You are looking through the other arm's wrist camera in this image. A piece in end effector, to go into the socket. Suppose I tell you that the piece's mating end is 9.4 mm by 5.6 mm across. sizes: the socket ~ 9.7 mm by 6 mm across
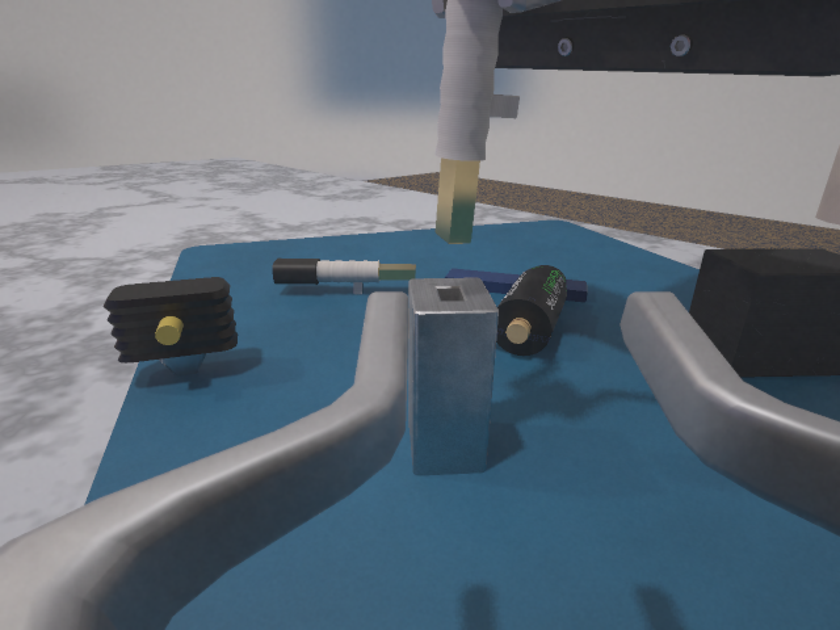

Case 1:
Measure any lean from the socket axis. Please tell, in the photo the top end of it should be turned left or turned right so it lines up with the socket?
left
